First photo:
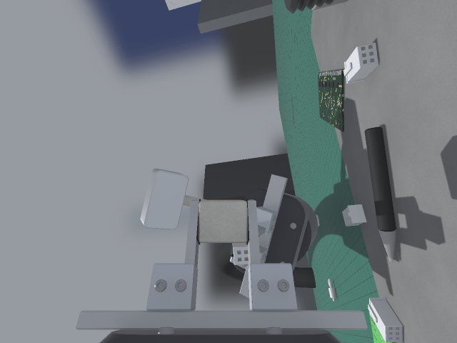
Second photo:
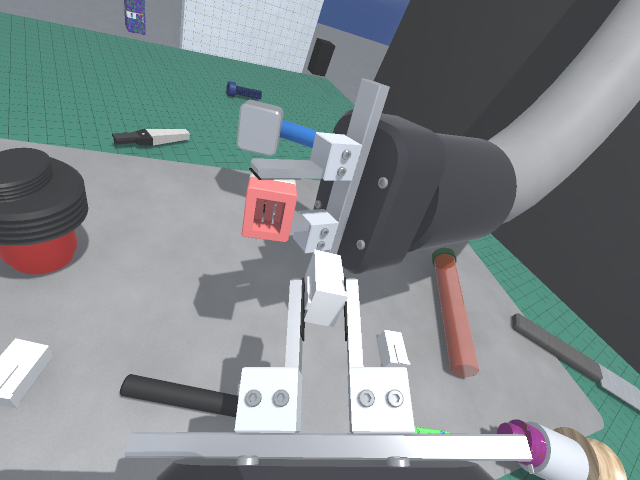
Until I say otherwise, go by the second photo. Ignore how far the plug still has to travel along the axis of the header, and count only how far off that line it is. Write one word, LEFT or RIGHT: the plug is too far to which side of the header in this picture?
RIGHT
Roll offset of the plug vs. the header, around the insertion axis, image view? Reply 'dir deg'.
cw 4
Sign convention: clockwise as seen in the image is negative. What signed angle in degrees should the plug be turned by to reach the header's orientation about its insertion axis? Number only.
4
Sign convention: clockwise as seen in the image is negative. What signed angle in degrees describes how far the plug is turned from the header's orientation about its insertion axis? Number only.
-4
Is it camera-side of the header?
No.
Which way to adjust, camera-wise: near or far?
Near.
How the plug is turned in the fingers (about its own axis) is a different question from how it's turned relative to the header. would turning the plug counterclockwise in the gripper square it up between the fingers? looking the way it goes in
yes
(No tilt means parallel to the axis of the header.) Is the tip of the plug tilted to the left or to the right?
The tip is tilted to the right.
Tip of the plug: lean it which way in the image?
Left
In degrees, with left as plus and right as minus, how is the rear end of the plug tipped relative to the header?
+4°
